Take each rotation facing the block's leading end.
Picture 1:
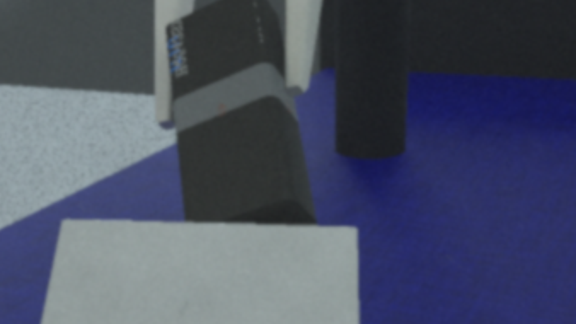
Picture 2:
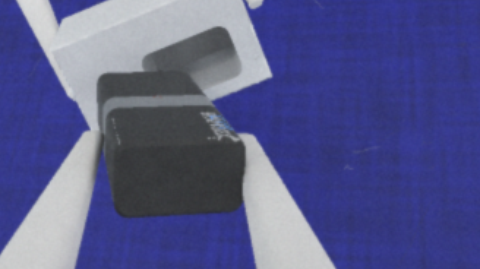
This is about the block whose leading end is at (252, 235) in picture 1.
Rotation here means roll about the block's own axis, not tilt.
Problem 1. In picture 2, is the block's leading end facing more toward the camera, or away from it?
Away
